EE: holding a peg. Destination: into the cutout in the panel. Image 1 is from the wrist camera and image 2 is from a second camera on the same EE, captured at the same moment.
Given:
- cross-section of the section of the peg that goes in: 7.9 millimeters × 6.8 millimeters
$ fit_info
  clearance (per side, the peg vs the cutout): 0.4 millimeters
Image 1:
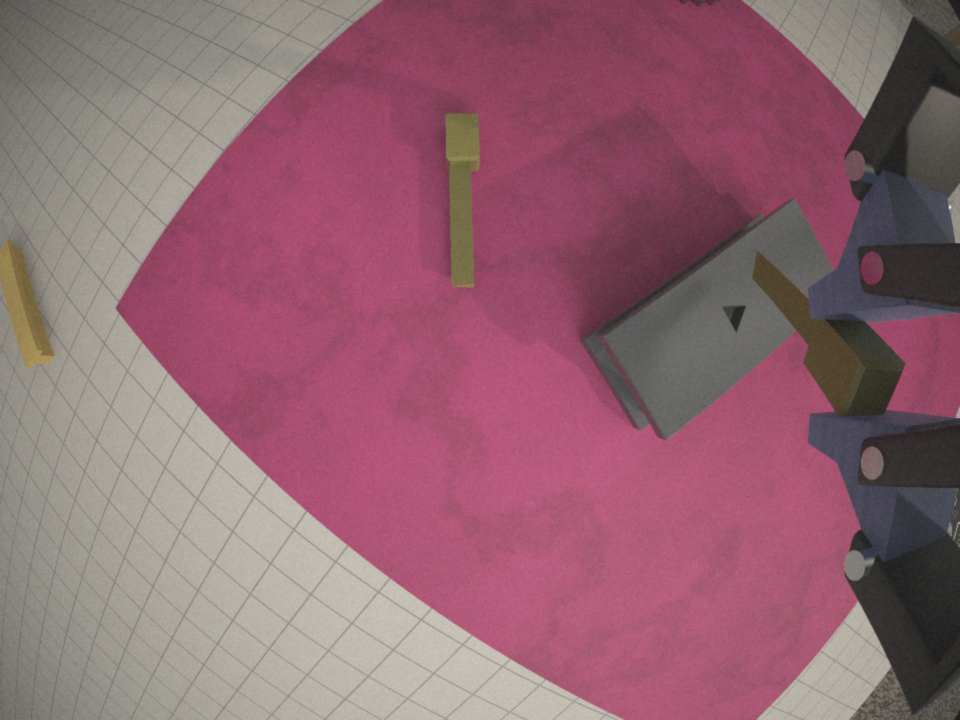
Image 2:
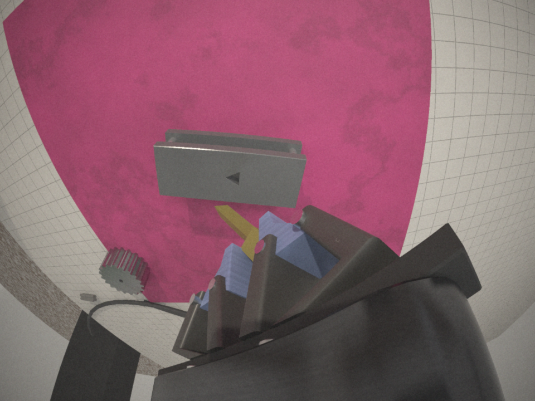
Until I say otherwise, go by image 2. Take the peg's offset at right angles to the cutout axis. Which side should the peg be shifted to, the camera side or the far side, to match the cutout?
The camera side, 11 mm.

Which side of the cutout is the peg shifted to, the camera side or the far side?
The far side, 11 mm.

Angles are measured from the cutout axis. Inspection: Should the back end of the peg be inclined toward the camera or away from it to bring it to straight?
The back end should be inclined 24.4° away from the camera.

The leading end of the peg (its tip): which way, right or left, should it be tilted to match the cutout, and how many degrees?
Right, 24.9°

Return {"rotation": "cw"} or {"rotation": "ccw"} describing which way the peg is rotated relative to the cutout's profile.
{"rotation": "cw"}

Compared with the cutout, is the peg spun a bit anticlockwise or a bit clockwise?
clockwise

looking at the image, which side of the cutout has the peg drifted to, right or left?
left

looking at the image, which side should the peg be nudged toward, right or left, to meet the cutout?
right
